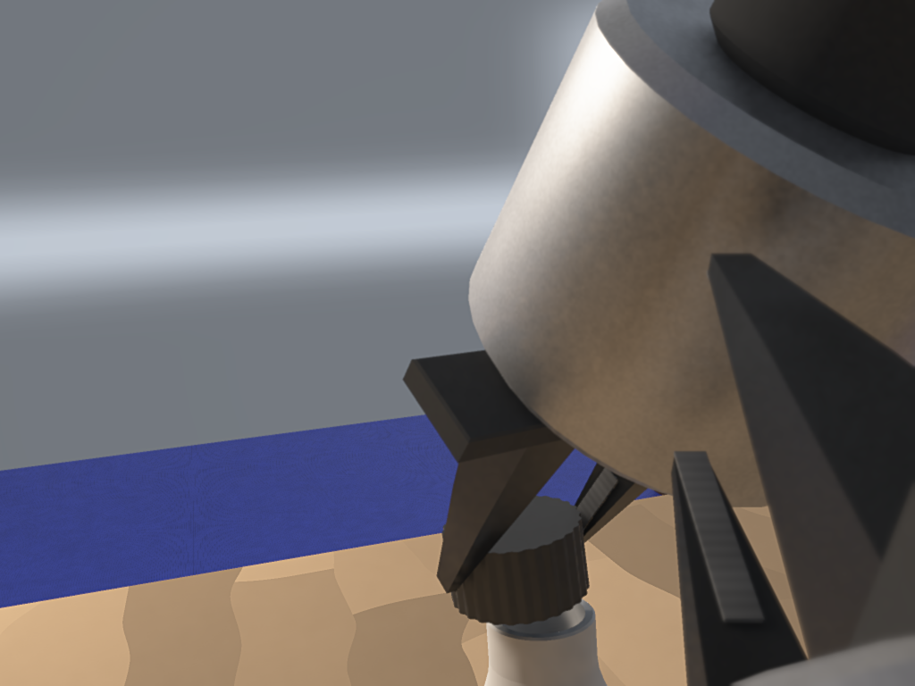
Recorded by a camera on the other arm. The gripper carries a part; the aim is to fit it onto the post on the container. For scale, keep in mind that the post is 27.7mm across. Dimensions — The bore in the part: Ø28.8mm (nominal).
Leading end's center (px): (520, 589)
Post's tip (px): (540, 612)
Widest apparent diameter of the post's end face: 105 px
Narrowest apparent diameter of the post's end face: 47 px
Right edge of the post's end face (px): (592, 610)
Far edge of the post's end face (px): (538, 590)
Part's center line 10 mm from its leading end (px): (515, 552)
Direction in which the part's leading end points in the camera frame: [0.14, 0.97, 0.20]
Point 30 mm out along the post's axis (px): (533, 499)
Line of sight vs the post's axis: 65°
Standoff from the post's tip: 8.9 mm
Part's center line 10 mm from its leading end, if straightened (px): (517, 550)
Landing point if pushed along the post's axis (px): (522, 623)
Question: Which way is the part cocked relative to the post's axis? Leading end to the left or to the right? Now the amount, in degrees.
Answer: 4° right
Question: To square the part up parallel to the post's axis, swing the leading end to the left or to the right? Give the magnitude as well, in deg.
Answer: 4° left
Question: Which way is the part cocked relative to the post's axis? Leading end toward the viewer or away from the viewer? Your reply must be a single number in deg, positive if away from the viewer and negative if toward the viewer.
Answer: +3
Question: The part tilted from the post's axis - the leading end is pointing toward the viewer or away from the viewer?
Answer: Away
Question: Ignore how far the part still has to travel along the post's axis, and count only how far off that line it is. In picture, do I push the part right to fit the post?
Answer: Yes
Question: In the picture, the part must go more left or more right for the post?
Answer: More right
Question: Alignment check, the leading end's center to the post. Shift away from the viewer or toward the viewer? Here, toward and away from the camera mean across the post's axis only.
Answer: Away
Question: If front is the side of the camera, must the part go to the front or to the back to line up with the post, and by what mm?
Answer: To the back, 5.5 mm.
